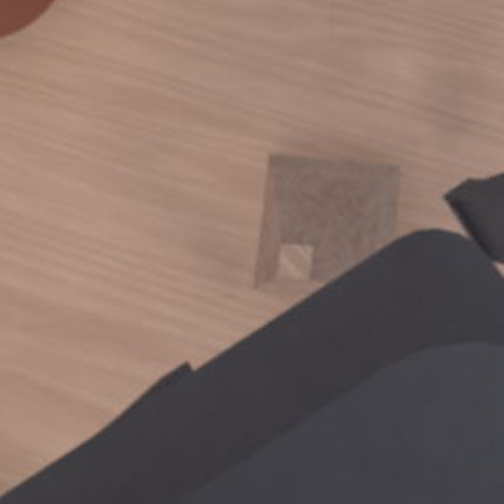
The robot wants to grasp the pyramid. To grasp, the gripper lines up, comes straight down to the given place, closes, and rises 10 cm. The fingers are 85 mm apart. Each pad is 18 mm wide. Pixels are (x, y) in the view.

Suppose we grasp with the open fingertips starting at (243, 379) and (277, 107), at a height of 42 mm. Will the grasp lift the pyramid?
Yes
